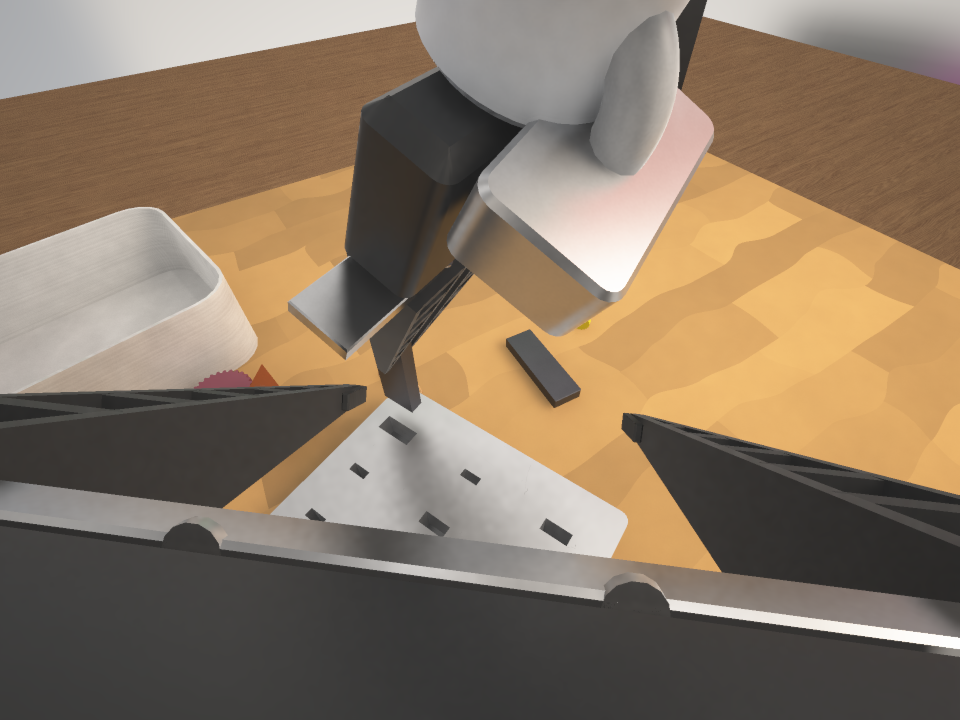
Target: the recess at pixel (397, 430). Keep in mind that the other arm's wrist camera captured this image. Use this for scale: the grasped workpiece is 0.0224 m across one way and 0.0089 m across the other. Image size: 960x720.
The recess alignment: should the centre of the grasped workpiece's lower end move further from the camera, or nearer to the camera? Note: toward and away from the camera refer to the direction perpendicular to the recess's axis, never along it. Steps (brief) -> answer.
Tip at [403, 399], recess at [397, 430]
Gap along the axis ≈ 17.2 mm
Pushed straight in, it lands at [406, 415]
Its miss has a component of 12.1 px further from the camera
Scale that way ≈ 1.27 px/mm
Offset = 12.1 / 1.27 = 9.5 mm
=> nearer
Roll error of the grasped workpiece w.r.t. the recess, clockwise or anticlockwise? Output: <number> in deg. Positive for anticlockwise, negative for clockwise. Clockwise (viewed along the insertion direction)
1
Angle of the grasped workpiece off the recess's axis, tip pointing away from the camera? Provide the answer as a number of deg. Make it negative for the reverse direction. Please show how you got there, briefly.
Tip at [403, 399]
30 mm back along its center line: [396, 371]
If it were straight, that would be at [395, 369]
The difference has a component of 1.8 px nearer to the camera
At about 1.3 px/mm, that's 1.8 / 1.3 = 1.4 mm
Its back end leans asin(1.4 / 30) = 3° that way, so its tip points further from the camera
=> 3
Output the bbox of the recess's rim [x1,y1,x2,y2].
[378, 415, 417, 445]
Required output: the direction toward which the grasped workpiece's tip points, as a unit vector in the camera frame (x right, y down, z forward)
[-0.01, 0.62, 0.78]
